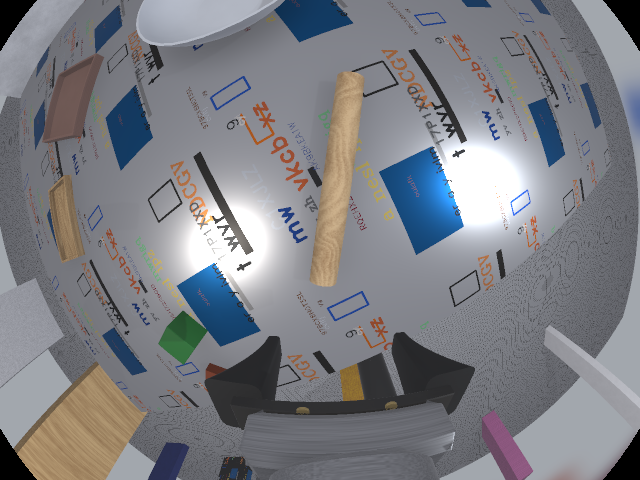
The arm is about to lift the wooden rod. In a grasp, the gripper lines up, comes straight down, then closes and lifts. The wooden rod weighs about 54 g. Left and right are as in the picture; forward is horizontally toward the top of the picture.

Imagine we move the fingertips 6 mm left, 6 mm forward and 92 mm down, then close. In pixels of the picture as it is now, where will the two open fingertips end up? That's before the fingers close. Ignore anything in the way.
(288, 279) and (359, 278)

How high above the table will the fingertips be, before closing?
8 mm

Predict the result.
It's held firmly, and lifts cleanly.

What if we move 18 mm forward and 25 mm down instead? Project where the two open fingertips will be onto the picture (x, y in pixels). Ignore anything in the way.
(284, 300) and (385, 298)

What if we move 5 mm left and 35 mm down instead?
(280, 316) and (372, 314)

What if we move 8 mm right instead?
(293, 346) and (404, 341)

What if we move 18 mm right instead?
(311, 347) and (419, 339)

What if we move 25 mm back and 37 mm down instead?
(290, 341) and (375, 339)

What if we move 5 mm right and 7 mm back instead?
(290, 355) and (399, 350)

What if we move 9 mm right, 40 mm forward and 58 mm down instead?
(300, 255) and (387, 253)

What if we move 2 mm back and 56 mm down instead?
(291, 305) and (373, 303)
